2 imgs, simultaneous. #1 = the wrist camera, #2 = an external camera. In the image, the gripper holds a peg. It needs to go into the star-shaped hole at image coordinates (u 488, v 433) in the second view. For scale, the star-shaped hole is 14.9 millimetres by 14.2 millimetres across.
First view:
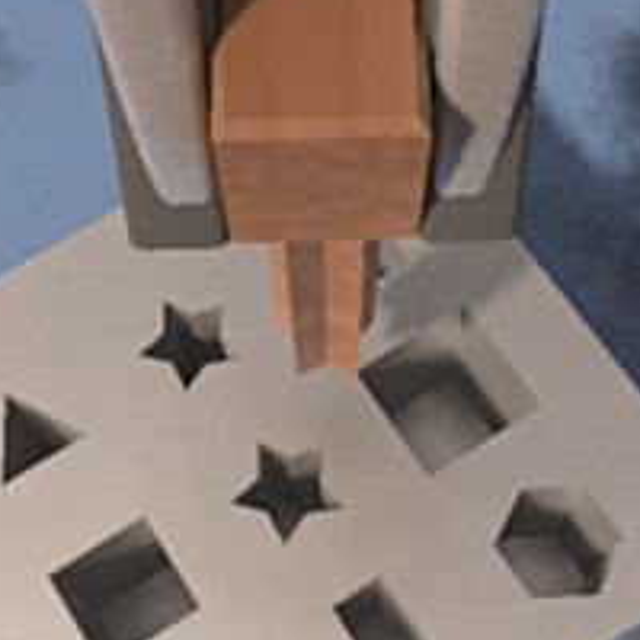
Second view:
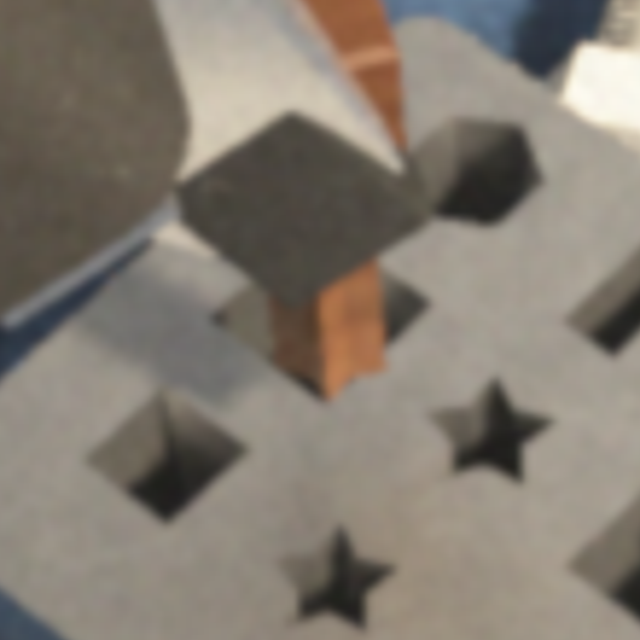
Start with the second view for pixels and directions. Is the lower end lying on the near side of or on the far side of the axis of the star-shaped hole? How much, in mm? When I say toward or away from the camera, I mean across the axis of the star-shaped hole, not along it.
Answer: far side, 2.9 mm
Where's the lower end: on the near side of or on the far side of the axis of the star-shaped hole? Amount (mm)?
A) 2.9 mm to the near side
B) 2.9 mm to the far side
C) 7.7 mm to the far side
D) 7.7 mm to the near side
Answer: B
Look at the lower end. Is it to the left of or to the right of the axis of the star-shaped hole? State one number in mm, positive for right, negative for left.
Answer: -16.1
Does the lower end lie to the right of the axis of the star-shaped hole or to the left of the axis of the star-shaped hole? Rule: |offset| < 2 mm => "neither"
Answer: left
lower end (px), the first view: (326, 336)
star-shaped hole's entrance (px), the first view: (288, 488)
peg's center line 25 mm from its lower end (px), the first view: (324, 240)
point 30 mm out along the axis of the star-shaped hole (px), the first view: (266, 407)
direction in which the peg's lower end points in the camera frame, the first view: [0.02, 0.26, 0.96]
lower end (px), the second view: (331, 356)
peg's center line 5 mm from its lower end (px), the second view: (329, 328)
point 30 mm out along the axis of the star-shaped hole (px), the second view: (475, 274)
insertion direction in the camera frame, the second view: [0.06, 0.46, 0.89]
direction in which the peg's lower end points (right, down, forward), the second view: [0.04, 0.49, 0.87]
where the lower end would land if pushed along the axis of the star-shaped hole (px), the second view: (340, 426)
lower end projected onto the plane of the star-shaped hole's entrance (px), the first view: (330, 378)
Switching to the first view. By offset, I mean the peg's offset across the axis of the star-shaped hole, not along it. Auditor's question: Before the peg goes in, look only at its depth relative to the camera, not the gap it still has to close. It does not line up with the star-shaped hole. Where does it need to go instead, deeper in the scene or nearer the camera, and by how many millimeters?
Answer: Nearer the camera, 14.2 mm
